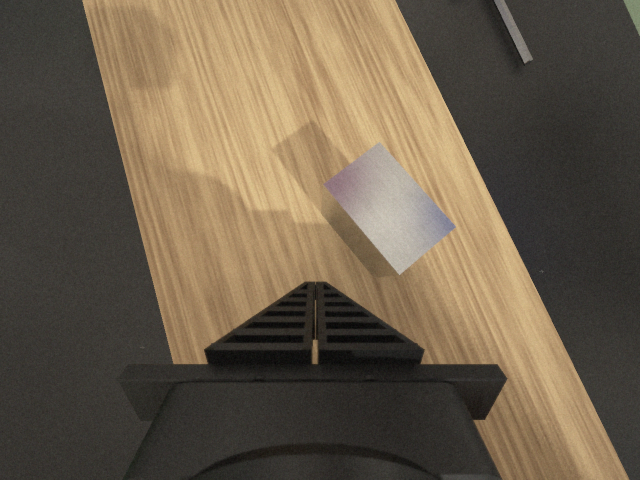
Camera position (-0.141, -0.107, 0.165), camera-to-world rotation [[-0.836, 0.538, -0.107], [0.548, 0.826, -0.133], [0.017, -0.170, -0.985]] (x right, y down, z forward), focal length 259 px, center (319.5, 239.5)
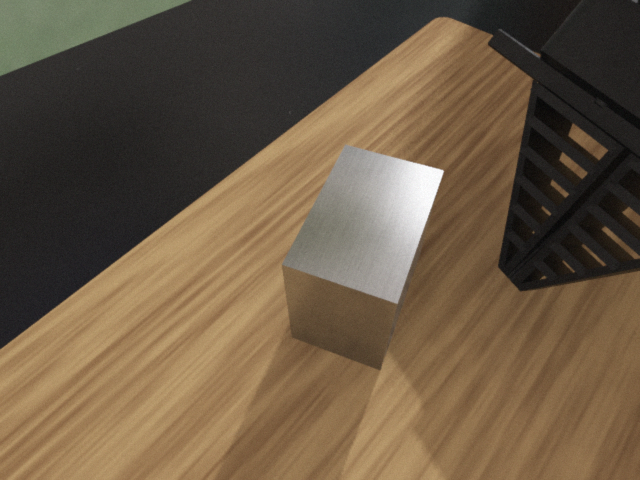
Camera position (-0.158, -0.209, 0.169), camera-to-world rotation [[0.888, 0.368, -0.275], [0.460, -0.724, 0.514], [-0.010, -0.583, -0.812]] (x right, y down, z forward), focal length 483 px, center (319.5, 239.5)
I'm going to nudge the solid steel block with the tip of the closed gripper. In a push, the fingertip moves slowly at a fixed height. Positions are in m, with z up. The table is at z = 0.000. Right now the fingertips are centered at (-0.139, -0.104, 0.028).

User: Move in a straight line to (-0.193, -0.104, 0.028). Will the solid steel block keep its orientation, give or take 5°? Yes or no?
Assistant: No

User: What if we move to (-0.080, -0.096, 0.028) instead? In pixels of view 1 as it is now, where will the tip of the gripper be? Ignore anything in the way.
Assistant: (223, 371)
